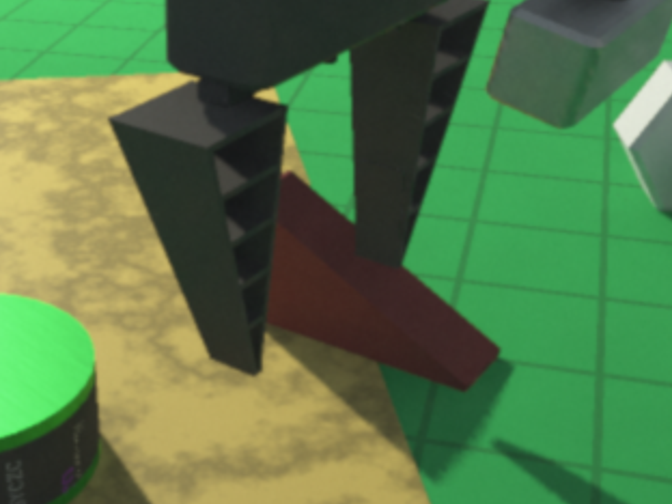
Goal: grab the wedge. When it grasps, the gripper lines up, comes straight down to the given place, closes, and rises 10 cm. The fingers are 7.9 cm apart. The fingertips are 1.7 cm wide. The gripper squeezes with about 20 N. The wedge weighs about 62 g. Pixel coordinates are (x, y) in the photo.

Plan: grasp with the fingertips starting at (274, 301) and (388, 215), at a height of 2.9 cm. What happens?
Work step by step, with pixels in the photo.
Way in: clear.
The fingers overlap it by 1.1 cm from their tips.
Width at the pads: 2.8 cm
Once gripped, the pads press on it head-on.
Weight: about 62 g
Center of mass: (339, 284), 0.3 cm horizontally from the middle of where it's gripped
The pads can hold that.
Answer: It's held firmly, and lifts cleanly.
